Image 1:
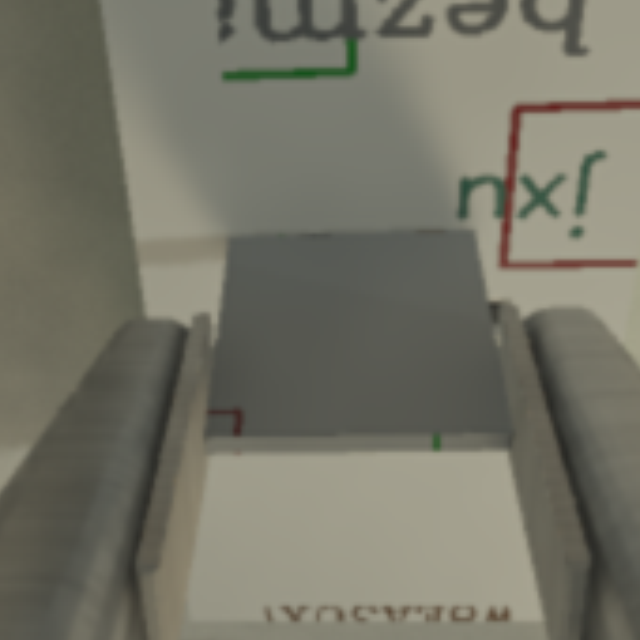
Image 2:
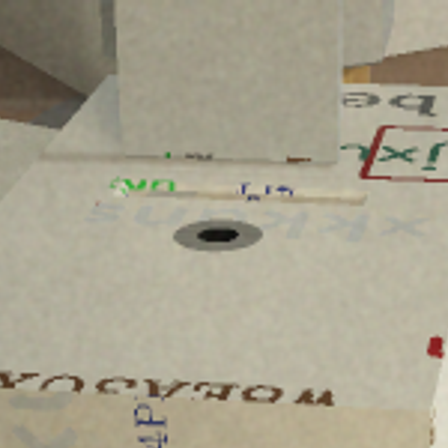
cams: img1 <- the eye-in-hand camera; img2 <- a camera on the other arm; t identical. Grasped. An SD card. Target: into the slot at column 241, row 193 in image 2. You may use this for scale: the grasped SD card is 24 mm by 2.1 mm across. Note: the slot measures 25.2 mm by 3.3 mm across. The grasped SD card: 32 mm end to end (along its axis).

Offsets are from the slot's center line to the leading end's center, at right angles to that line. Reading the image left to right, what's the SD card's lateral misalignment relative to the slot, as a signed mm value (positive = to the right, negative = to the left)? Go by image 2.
-1 mm

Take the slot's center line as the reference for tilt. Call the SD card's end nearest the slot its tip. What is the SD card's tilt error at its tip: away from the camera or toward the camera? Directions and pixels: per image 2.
The tip is off by 6° toward the camera.

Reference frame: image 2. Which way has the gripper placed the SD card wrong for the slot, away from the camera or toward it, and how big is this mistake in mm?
Away from the camera, 11 mm.

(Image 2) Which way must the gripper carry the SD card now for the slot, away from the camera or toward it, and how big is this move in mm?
Toward the camera, 11 mm.

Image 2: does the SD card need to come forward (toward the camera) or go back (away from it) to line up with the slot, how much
forward, 11 mm
